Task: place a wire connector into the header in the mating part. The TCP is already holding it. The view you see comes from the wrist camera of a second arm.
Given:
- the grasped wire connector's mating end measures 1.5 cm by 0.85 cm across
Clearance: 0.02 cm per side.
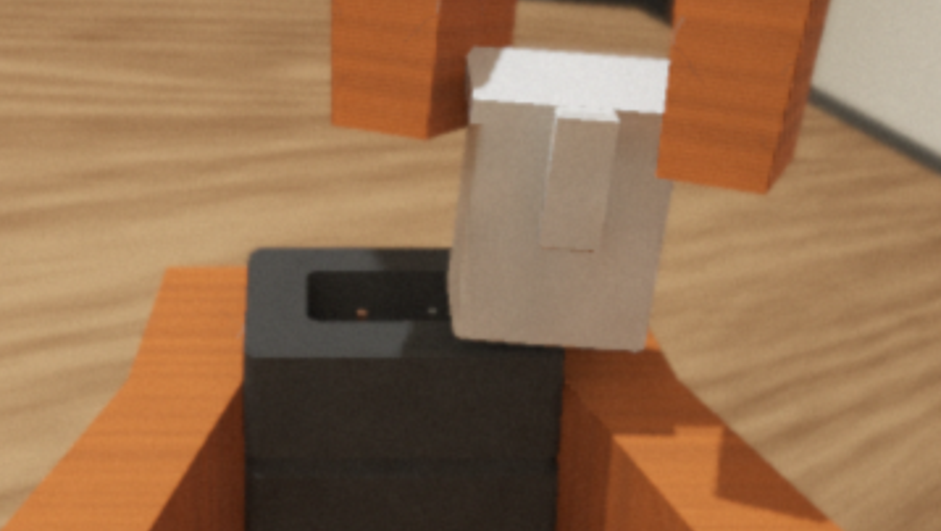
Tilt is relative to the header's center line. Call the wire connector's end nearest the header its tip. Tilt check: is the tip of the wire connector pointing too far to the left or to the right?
left

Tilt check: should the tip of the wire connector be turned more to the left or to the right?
right

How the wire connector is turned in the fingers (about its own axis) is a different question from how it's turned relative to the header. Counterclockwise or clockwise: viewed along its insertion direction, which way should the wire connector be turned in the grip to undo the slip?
It should be turned clockwise in the grip.

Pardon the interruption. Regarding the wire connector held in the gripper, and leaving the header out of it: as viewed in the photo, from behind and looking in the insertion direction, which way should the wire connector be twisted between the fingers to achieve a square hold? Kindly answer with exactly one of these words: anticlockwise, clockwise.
clockwise

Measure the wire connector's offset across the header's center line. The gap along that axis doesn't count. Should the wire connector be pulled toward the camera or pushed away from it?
pushed

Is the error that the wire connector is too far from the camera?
No

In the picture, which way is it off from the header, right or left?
right

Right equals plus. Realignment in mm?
-12.0 mm

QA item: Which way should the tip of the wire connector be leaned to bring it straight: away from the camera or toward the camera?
The tip should be leaned 6° toward the camera.
